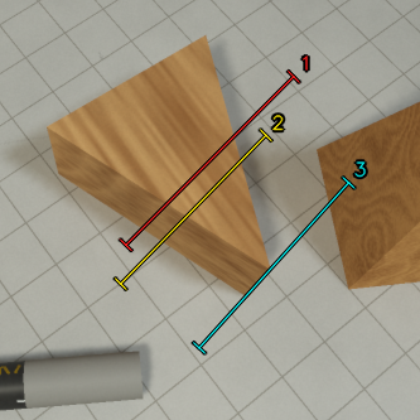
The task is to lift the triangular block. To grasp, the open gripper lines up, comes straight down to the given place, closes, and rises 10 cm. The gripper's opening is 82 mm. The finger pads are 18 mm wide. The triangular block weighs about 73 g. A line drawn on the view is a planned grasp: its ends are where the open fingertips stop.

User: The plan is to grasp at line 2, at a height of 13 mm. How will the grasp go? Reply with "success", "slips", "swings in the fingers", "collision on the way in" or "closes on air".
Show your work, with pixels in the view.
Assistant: Open fingertips: [120, 283] and [265, 135]
Way in: clear.
The fingers overlap it by 31 mm from their tips.
Width at the pads: 38 mm
Once gripped, the pads press on it about 20° from head-on.
Weight: about 73 g
Center of mass: [168, 163], 17 mm horizontally from the middle of where it's gripped
The pads can hold that.
Answer: success
